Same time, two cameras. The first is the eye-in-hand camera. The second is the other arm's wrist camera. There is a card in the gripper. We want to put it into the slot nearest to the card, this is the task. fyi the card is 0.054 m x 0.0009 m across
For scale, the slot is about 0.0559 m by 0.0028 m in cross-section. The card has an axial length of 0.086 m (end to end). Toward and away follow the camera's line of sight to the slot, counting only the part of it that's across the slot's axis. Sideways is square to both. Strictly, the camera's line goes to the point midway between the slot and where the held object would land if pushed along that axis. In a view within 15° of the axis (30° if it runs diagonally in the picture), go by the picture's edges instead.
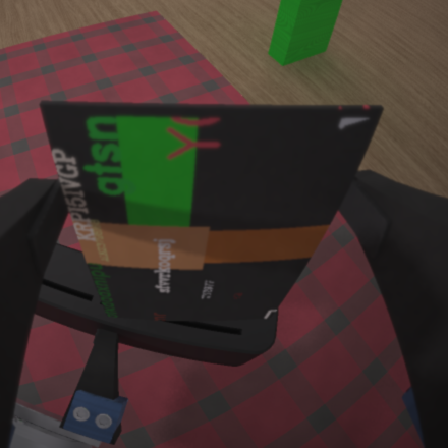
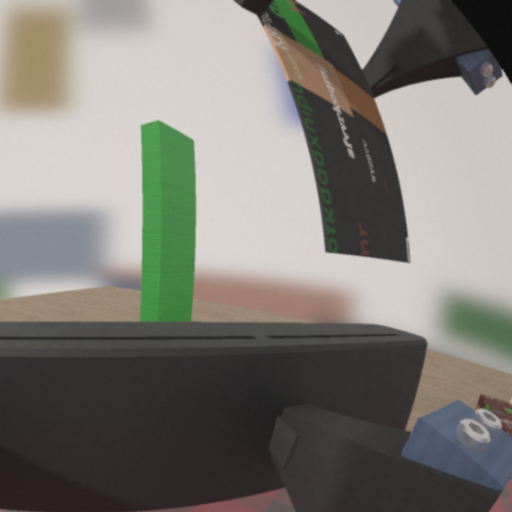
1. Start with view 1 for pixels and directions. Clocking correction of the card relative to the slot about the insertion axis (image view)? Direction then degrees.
CW 11 deg
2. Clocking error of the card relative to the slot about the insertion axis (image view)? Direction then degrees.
CCW 11 deg
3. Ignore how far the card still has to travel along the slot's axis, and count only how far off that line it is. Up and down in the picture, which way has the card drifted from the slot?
Down
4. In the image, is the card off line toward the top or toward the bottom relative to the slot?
Toward the bottom
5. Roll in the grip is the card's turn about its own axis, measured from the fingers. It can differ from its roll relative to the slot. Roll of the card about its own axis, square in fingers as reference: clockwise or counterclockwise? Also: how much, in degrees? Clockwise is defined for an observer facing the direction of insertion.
Clockwise, 3°
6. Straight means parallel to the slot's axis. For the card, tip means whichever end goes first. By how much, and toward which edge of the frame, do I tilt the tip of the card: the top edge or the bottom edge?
5° toward the top edge
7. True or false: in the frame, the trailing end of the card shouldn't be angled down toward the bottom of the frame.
False
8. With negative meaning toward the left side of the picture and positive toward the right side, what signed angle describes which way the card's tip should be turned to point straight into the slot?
-3°
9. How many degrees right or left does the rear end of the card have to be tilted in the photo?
3° right.
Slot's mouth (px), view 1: [170, 319]
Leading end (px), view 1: [189, 319]
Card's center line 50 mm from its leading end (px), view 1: [203, 243]
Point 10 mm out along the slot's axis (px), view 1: [173, 312]
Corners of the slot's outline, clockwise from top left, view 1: [101, 298], [242, 328], [241, 335], [99, 304]
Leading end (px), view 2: [379, 258]
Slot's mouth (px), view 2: [348, 335]
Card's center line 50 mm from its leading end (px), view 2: [338, 82]
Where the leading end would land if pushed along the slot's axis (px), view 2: [372, 339]
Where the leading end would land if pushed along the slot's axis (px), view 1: [183, 332]
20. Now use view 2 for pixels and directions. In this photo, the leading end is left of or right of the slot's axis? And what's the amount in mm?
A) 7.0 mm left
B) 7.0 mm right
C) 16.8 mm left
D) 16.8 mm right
B
